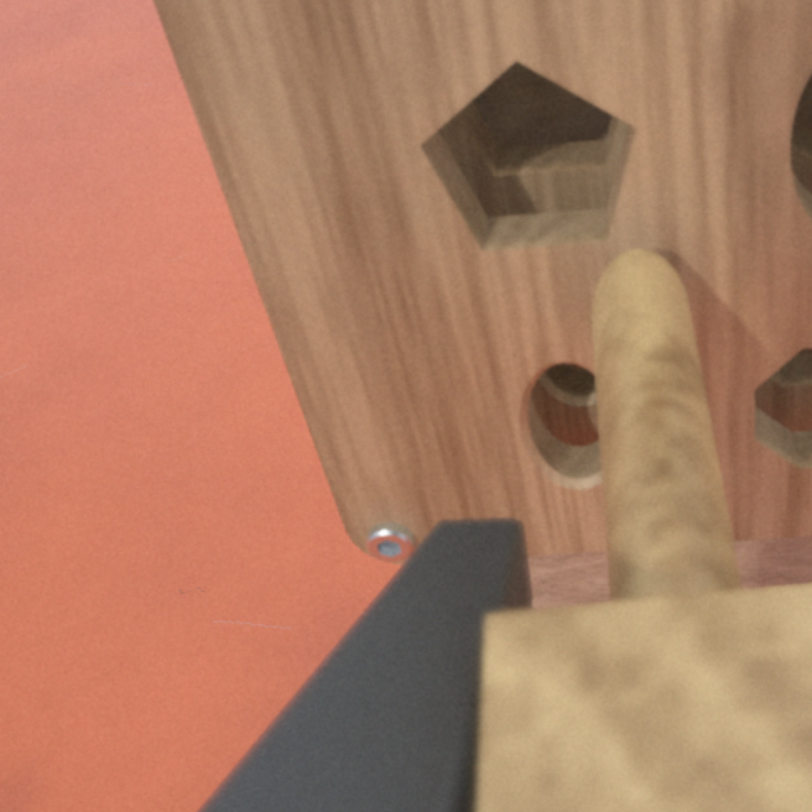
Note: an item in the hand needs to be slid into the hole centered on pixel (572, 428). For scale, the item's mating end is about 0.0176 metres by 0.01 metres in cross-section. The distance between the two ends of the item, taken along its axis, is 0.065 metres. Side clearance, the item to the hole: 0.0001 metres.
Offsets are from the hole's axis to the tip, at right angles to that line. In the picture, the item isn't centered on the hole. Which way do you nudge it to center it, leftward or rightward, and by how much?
Leftward, 7.4 mm
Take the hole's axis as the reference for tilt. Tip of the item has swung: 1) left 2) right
1
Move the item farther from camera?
Yes
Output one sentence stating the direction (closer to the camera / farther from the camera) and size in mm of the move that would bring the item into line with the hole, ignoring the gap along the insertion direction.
Move it 18.3 mm farther from the camera.
